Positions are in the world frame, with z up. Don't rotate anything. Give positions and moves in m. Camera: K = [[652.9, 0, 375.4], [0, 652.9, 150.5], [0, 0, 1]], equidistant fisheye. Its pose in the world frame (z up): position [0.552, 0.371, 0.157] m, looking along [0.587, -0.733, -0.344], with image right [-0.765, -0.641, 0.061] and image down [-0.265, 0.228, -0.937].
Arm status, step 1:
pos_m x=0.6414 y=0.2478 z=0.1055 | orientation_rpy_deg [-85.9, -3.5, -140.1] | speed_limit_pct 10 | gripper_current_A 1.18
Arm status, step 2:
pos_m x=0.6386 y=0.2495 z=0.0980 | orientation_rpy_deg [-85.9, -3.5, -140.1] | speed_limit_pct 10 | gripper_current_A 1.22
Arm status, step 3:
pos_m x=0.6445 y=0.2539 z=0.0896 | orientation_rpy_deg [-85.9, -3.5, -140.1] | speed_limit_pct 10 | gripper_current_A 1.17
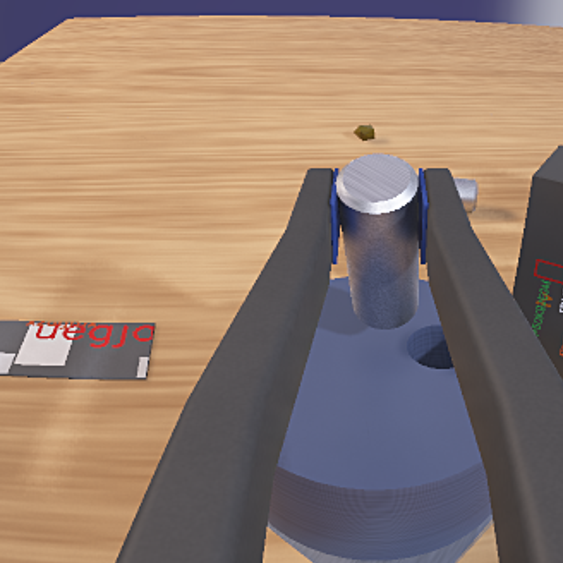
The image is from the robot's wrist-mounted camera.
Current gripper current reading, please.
1.17 A

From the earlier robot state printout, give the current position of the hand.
x=0.6445 y=0.2539 z=0.0896

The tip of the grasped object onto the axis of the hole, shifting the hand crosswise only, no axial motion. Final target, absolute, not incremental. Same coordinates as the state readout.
x=0.6277 y=0.2490 z=0.0901
